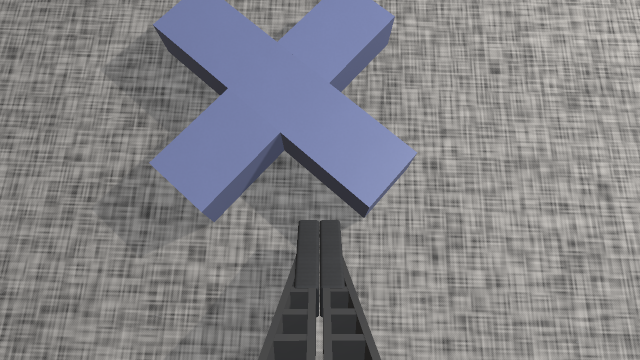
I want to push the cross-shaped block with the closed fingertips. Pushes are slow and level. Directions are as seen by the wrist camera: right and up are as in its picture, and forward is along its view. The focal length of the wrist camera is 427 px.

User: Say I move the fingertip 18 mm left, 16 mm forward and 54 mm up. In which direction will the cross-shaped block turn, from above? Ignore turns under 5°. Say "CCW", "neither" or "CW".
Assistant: neither

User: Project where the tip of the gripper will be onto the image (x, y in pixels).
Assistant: [275, 95]

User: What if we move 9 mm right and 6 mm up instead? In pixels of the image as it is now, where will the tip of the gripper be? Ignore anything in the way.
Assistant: [343, 216]

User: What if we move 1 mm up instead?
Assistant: [318, 232]
